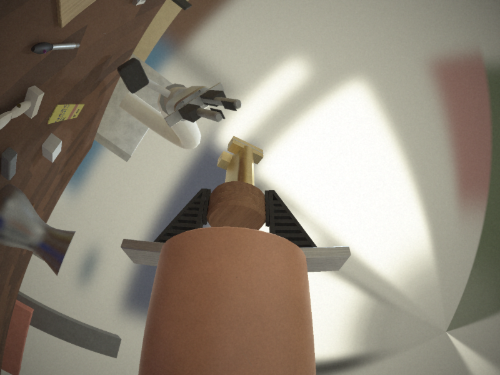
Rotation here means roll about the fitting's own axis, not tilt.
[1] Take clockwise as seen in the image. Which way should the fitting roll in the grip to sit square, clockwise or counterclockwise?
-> Counterclockwise
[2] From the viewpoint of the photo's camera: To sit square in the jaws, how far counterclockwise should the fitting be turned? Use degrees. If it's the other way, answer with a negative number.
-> 29.9
